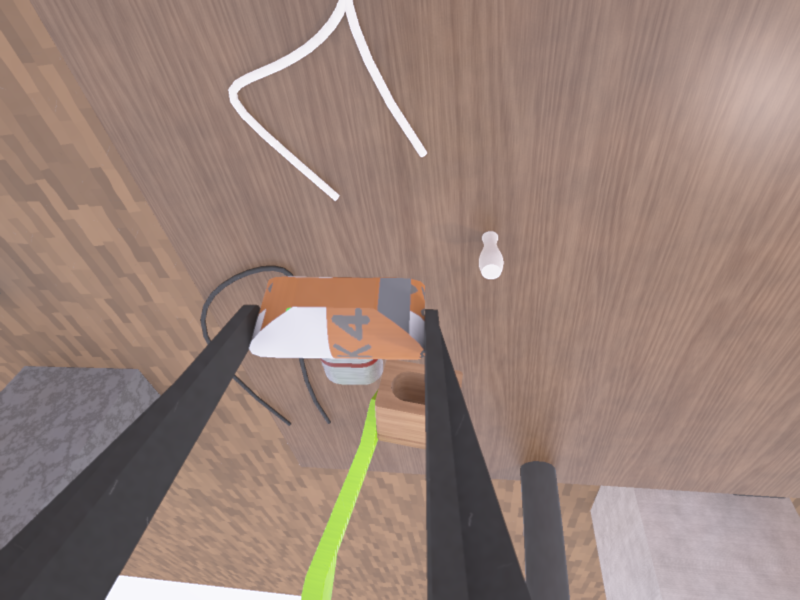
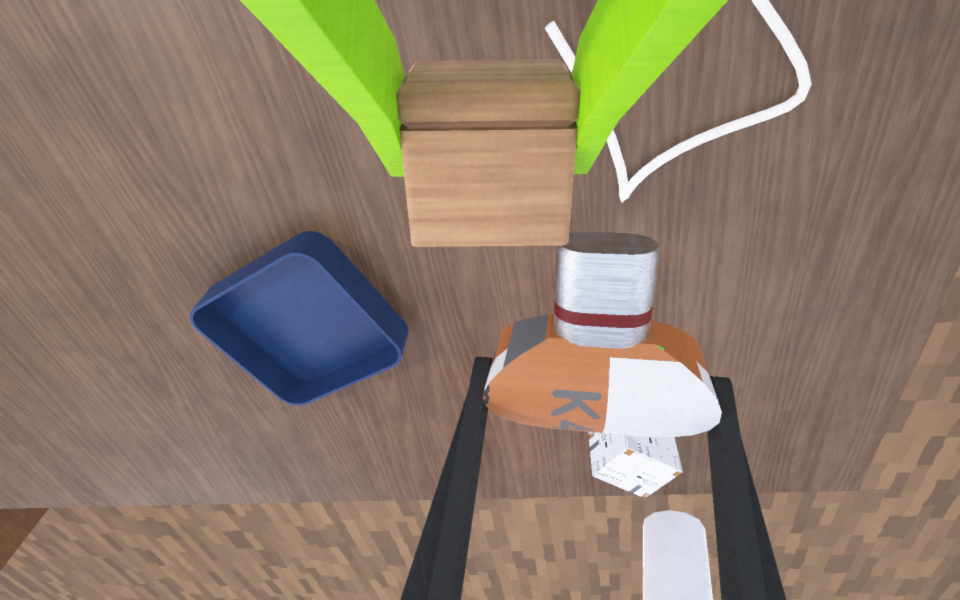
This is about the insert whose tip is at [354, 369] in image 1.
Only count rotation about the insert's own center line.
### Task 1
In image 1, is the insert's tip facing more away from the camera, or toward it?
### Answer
Away
